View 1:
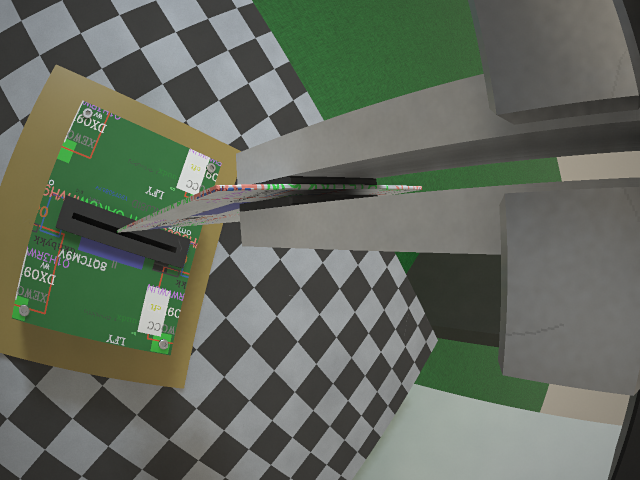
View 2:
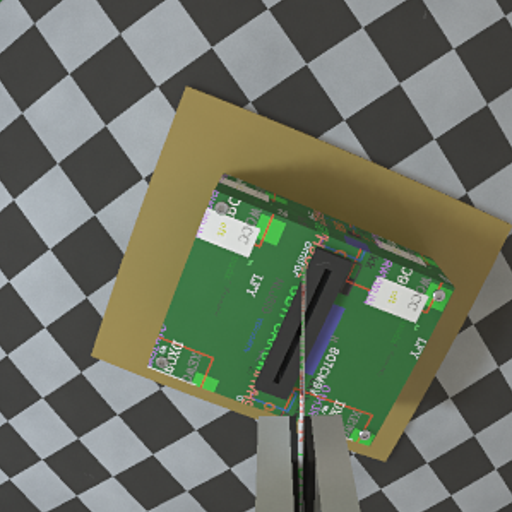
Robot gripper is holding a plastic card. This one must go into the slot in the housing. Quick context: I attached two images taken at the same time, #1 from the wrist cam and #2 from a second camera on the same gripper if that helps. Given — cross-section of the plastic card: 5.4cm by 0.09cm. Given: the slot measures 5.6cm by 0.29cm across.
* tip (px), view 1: [185, 225]
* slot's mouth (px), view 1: [125, 233]
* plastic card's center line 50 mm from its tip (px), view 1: [250, 208]
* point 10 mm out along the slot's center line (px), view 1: [129, 233]
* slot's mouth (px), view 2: [301, 328]
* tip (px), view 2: [303, 340]
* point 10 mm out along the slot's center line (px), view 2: [302, 338]
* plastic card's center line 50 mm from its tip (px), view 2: [302, 417]
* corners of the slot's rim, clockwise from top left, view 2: [325, 268], [331, 270], [279, 384], [272, 382]
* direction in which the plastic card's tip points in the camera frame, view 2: [0.04, -0.26, 0.96]
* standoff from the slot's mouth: 46 mm
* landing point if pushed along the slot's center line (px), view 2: [300, 294]
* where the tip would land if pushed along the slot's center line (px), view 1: [154, 229]
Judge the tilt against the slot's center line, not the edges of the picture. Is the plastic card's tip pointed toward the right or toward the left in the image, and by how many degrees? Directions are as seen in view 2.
Toward the right, 2°
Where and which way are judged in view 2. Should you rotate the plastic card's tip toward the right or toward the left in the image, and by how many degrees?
Toward the left, 2°
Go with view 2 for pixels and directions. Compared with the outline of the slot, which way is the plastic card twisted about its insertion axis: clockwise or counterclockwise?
It's twisted counterclockwise.
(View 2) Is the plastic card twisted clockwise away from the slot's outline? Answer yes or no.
No
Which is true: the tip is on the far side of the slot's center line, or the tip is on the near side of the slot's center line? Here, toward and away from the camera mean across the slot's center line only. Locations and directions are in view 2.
near side
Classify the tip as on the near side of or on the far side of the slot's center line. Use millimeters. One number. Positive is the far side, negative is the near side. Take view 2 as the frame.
-15
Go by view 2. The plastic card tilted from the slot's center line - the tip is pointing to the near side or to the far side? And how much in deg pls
0 degrees
